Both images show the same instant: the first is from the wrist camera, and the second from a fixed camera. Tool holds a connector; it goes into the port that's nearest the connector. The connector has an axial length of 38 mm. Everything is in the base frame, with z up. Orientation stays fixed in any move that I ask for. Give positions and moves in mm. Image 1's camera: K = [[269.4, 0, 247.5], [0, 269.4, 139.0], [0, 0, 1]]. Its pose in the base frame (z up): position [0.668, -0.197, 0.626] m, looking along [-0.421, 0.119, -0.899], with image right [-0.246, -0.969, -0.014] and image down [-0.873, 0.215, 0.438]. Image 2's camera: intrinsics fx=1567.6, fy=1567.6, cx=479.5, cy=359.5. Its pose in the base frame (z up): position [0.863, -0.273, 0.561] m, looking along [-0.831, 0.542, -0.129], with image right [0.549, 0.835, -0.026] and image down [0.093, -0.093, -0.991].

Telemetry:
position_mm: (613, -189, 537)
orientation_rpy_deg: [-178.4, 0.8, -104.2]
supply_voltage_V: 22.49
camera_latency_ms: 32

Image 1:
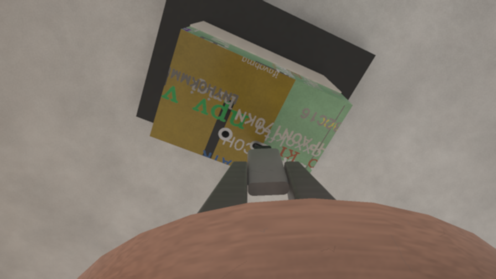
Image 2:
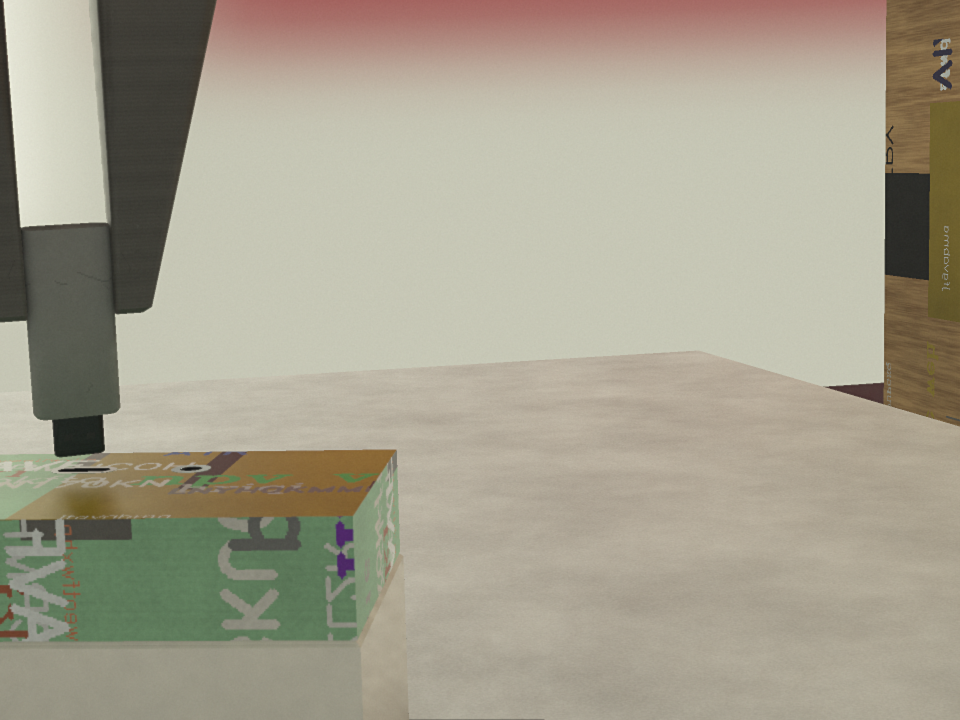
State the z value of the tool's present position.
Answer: 537
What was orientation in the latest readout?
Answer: [-178.4, 0.8, -104.2]
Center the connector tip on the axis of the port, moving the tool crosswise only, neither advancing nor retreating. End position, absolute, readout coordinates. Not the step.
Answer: (612, -188, 537)
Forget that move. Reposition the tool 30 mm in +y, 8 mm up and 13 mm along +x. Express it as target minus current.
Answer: (13, 30, 8)
